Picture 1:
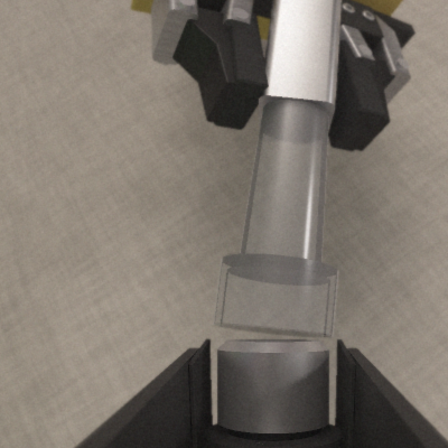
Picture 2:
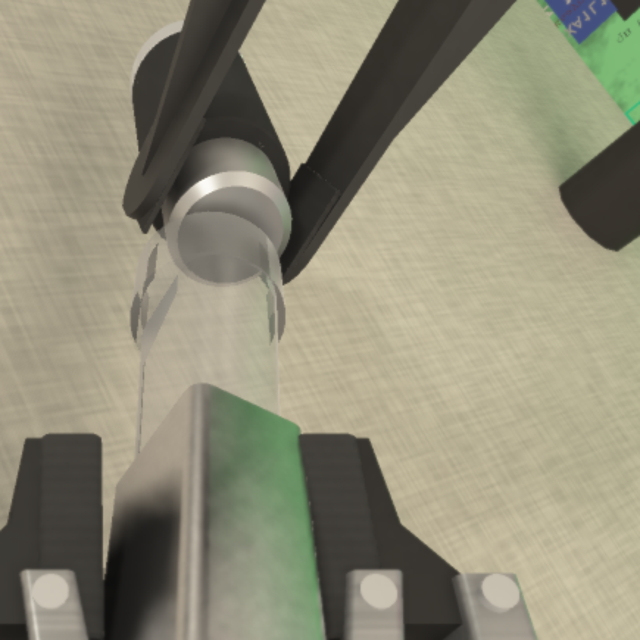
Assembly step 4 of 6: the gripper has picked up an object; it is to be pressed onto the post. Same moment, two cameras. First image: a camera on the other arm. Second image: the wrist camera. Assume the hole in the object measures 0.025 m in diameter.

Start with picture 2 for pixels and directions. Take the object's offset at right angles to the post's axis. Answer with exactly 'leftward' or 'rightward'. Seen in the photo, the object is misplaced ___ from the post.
leftward

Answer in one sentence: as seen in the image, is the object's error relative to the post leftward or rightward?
Its error is leftward.
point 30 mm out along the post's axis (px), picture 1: (273, 206)
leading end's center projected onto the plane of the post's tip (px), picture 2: (206, 273)
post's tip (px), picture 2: (230, 236)
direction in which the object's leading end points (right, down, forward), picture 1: [-0.10, 0.96, -0.24]
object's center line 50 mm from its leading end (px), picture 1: (292, 137)
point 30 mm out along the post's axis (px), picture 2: (253, 321)

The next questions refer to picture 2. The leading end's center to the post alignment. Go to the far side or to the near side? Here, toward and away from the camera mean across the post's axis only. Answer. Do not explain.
near side

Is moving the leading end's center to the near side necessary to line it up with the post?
yes
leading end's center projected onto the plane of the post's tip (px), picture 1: (272, 339)
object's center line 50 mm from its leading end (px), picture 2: (204, 444)
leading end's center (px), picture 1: (272, 331)

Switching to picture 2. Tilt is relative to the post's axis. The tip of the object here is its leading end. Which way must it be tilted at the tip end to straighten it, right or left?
left
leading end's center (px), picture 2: (207, 278)
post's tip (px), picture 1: (273, 340)

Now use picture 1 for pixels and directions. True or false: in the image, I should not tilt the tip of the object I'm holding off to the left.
True

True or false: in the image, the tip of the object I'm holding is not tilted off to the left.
False
